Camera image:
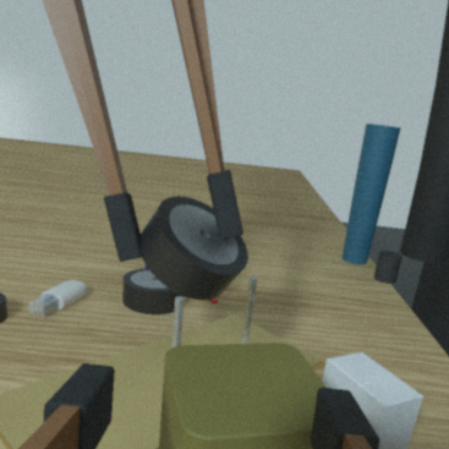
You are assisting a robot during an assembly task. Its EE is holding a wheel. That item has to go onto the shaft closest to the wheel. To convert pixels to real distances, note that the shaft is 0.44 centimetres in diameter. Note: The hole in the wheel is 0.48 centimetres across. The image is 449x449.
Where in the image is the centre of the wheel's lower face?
x=183, y=261
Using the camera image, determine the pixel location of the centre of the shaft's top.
x=179, y=298
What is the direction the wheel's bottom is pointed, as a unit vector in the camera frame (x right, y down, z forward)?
[-0.54, 0.62, 0.57]
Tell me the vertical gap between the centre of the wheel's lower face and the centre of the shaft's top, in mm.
22 mm
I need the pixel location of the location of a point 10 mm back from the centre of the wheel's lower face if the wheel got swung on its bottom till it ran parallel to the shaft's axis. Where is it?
x=185, y=239
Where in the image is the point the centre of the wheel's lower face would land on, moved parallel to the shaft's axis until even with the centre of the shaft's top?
x=180, y=305
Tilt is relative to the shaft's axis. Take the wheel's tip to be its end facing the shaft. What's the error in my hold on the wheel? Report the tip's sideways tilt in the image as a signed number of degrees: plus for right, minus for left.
-26.0°
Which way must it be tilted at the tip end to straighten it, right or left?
right
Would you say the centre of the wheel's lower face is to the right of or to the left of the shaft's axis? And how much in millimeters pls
0 mm
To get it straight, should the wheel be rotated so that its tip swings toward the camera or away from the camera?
Toward the camera
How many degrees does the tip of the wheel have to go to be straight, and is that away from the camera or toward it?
21.4°, toward the camera
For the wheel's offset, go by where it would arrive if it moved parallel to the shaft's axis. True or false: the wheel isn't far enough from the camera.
True
